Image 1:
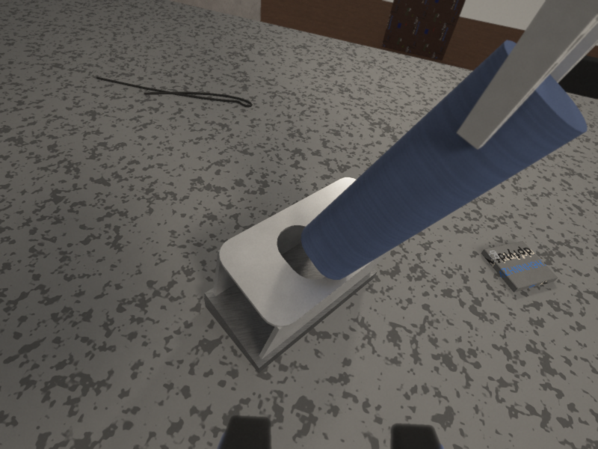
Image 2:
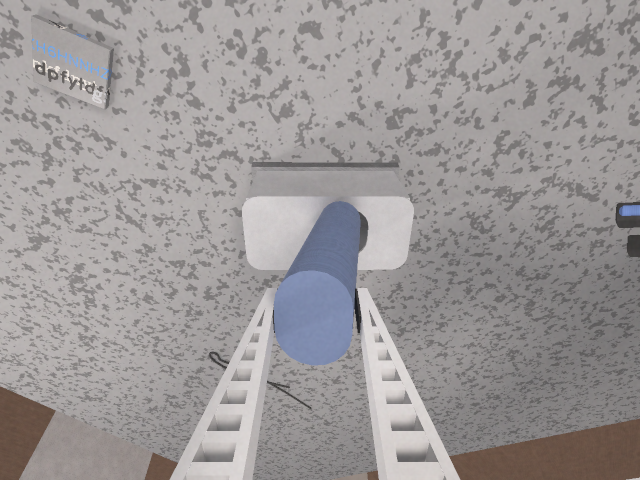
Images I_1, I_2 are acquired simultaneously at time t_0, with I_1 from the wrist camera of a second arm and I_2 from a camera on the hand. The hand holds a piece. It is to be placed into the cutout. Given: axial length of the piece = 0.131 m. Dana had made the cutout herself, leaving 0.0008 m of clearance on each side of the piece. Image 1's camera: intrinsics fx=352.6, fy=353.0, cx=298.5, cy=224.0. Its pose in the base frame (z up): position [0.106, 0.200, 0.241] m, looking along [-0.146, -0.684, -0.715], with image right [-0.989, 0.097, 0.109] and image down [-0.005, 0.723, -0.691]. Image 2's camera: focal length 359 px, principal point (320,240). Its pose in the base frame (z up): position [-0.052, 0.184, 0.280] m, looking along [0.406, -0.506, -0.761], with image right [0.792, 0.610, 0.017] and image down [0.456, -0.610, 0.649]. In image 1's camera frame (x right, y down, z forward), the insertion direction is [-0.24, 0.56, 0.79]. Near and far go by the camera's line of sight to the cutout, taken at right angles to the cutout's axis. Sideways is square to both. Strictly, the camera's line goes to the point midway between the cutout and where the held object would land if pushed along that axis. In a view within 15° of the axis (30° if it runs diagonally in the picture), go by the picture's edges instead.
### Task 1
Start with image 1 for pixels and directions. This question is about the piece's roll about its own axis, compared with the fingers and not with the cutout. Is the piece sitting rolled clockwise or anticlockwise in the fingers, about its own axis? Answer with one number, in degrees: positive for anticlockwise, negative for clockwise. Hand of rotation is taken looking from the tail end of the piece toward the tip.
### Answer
-1

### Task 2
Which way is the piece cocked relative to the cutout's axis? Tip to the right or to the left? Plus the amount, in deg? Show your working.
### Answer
Tip at (326,250)
50 mm back along its center line: (380,209)
If it were straight, that would be at (357,198)
The difference has a component of 26.0 px to the right
At about 2.06 px/mm, that's 26.0 / 2.06 = 12.6 mm
Its tail end leans asin(12.6 / 50) = 15° that way, so its tip points to the left
Answer: left, 15°

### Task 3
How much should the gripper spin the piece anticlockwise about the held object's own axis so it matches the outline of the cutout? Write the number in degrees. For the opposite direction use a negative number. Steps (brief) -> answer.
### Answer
Across its tip, its midline runs from (308,224) to (345,276)
Matched to the cutout, that would run from (308,224) to (344,276)
So it's rolled about 0°
Answer: 0
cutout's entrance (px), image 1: (306,251)
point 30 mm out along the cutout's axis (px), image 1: (319,223)
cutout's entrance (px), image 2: (347,233)
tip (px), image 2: (339,227)
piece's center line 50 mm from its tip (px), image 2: (333,249)
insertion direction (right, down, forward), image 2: [-0.02, -0.49, 0.87]
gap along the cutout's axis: 7.5 mm
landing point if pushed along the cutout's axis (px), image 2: (339,223)
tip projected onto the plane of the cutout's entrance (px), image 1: (322,256)
